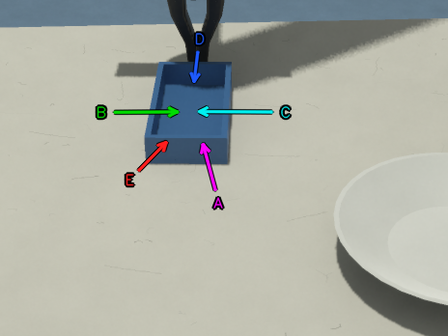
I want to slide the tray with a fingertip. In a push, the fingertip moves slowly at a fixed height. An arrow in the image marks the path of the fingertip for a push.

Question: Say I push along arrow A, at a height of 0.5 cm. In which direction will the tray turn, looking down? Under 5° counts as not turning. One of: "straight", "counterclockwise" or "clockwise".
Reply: straight
